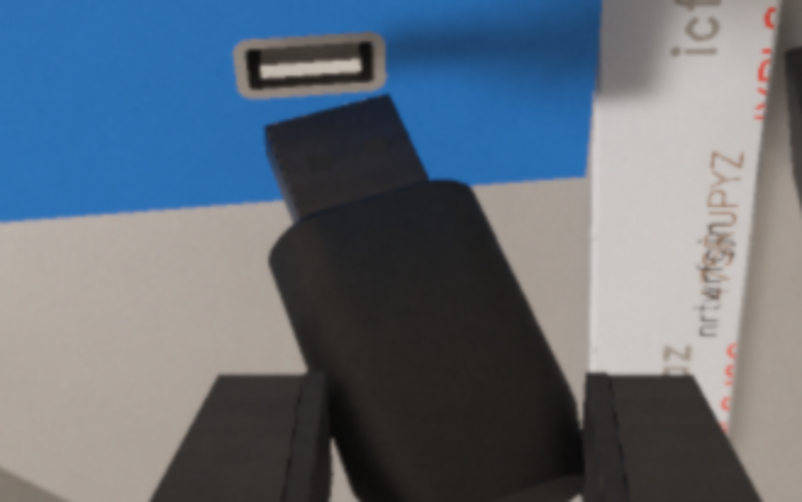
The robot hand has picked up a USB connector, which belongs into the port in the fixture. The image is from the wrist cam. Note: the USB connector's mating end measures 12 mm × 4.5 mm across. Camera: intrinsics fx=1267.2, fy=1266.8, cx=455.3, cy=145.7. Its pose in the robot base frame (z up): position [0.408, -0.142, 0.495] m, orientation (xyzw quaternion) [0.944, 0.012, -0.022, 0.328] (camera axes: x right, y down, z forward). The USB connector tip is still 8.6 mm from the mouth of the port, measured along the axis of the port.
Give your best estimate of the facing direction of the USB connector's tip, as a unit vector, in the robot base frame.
[-0.42, 0.26, -0.87]
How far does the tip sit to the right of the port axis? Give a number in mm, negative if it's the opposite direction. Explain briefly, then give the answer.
Tip at (327, 122), port at (310, 65)
Gap along the axis ≈ 8.6 mm
Pushed straight in, it lands at (322, 69)
Its miss has a component of 11.4 px to the right
Scale that way ≈ 10.38 px/mm
Offset = 11.4 / 10.38 = 1.1 mm
So: 1.1
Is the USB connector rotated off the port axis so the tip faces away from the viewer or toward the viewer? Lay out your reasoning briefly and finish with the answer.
If it were straight, the USB connector would be seen about 37° from end-on
It's seen about 54° from end-on
Its rear end leans 54 - 37 = 17° away from the viewer, so its tip points toward the viewer
So: Toward
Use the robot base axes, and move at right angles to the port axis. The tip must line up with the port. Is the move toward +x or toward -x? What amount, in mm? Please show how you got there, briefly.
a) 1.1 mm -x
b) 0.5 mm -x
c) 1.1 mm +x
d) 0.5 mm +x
Move to the right ≈ -1.1 mm, along [0.98, 0.01, -0.18]
Move away from the viewer ≈ -0.5 mm, along [0.01, -1.00, 0.00]
x: -1.1 × 0.98 + -0.5 × 0.01 = -1.1 mm
So: a
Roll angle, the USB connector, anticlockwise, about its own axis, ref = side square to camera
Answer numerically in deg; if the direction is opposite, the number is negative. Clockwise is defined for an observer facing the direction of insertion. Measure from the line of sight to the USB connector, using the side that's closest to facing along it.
-14
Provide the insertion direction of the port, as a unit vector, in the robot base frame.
[-0.18, 0.00, -0.98]
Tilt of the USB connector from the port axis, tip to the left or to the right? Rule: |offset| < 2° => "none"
Left
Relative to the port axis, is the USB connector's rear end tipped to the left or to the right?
Right
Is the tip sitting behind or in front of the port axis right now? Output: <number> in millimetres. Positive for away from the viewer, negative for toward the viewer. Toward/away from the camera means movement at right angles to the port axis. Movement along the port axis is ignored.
0.5
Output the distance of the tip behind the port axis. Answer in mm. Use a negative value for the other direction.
0.5
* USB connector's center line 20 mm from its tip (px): (404, 302)
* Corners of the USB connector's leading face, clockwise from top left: (262, 124), (389, 90), (387, 121), (265, 153)
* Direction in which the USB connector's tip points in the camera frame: [-0.38, -0.76, 0.53]
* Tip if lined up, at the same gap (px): (314, 119)
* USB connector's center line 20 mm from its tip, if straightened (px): (340, 273)
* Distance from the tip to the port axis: 1.2 mm
